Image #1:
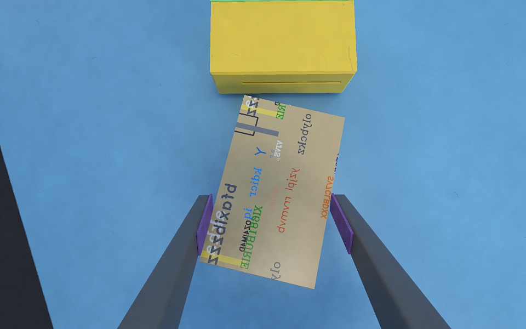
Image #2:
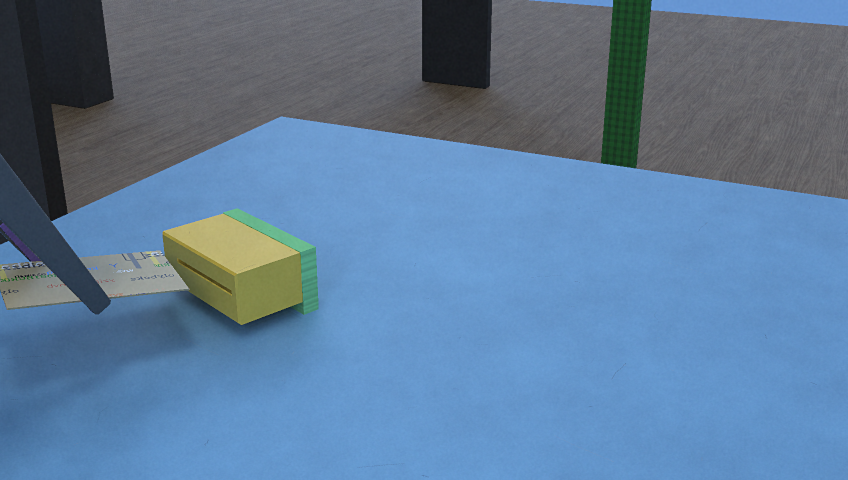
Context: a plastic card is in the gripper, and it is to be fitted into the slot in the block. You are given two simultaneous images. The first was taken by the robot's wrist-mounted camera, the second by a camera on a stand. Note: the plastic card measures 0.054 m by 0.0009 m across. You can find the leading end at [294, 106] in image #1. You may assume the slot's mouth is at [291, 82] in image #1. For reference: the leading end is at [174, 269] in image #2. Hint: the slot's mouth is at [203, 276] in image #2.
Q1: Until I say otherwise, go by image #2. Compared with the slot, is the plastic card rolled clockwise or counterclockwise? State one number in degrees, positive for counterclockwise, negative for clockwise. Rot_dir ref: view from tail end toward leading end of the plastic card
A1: -1

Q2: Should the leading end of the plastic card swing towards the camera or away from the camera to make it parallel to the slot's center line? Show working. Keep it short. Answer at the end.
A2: If it were straight, the plastic card would be seen about 66° from end-on
It's seen about 75° from end-on
Its tail end leans 75 - 66 = 9° away from the camera, so its leading end points towards the camera
So: Away

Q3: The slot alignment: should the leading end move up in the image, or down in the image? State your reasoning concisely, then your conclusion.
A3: Leading end at [174, 269], slot at [203, 276]
Gap along the axis ≈ 16.8 mm
Pushed straight in, it lands at [202, 260]
Its miss has a component of 15.3 px up in the image
Scale that way ≈ 1.85 px/mm
Offset = 15.3 / 1.85 = 8.3 mm
So: Down

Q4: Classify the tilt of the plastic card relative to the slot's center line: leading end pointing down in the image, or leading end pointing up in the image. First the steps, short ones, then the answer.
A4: Leading end at [174, 269]
50 mm back along its center line: [75, 279]
If it were straight, that would be at [84, 298]
The difference has a component of 21.2 px up in the image
At about 2.01 px/mm, that's 21.2 / 2.01 = 10.5 mm
Its tail end leans asin(10.5 / 50) = 12° that way, so its leading end points down in the image
So: Down

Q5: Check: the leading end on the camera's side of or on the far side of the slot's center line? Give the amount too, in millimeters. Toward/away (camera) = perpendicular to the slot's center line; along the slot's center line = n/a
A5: Camera's side, 4.8 mm

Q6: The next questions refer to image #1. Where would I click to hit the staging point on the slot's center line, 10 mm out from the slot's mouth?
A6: [291, 99]

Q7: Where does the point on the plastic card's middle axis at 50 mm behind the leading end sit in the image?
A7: [273, 198]

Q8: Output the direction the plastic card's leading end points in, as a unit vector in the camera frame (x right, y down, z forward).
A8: [0.23, -0.94, 0.24]

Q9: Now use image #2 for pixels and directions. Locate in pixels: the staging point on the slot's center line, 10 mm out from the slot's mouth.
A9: [187, 281]

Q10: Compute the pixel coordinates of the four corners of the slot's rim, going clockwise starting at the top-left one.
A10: [177, 259], [230, 290], [231, 294], [178, 262]

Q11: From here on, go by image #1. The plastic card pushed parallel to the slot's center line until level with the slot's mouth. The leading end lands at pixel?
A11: [293, 75]
